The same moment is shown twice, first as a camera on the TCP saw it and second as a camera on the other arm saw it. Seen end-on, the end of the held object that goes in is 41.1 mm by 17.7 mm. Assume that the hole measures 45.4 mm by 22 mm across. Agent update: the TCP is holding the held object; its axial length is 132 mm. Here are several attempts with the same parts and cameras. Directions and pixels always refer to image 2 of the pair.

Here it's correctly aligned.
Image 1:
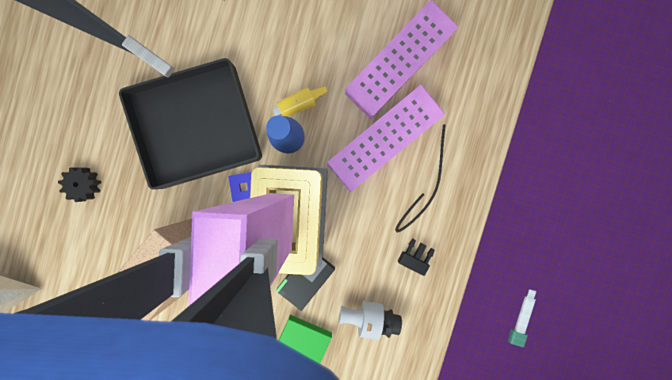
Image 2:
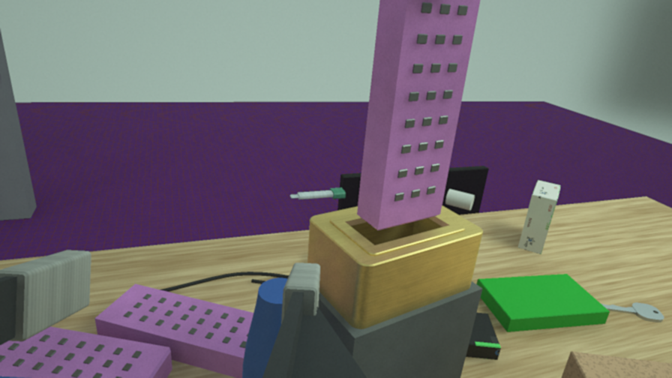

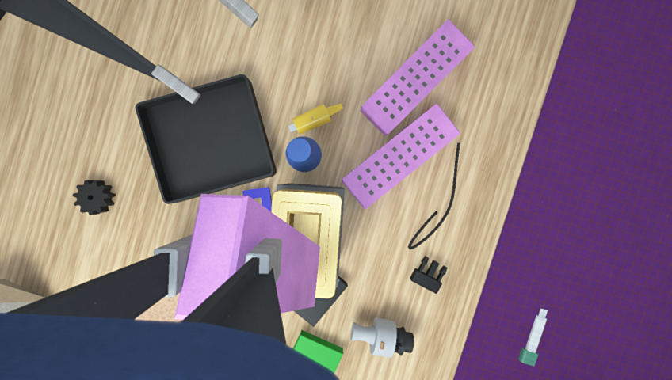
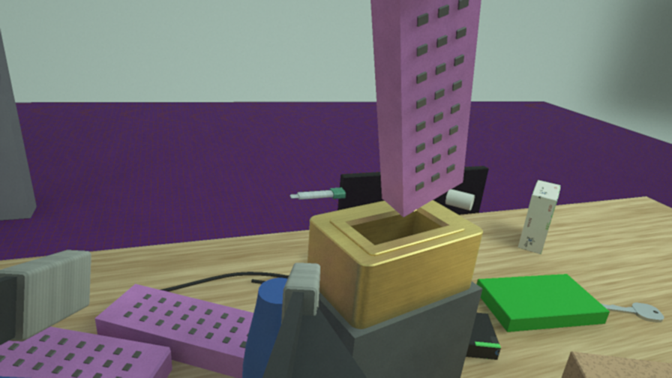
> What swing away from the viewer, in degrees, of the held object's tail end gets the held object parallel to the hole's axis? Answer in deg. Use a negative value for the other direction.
+21
